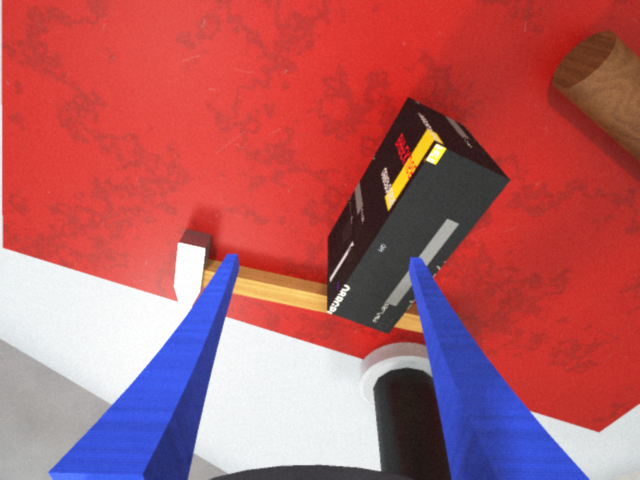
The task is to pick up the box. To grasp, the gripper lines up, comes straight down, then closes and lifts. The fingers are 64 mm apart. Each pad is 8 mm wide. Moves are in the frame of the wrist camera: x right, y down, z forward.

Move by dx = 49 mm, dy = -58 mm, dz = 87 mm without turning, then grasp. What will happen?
A finger hits the box on the way in.

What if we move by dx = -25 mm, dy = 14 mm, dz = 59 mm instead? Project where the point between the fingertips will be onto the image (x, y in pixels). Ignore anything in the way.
(274, 283)

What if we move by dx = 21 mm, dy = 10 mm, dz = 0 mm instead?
(381, 287)
